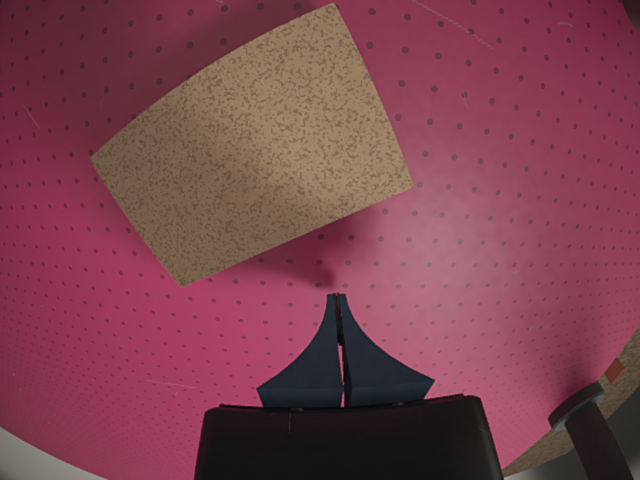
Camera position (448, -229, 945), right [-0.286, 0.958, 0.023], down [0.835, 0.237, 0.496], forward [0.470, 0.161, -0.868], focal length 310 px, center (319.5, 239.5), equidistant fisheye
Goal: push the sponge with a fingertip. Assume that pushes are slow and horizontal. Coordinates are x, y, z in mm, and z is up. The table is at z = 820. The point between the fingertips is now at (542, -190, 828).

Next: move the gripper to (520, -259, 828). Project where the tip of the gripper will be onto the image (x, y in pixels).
(203, 227)

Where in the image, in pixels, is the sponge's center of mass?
(244, 154)

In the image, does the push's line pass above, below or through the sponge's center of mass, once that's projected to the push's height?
Below it

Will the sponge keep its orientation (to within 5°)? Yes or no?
No
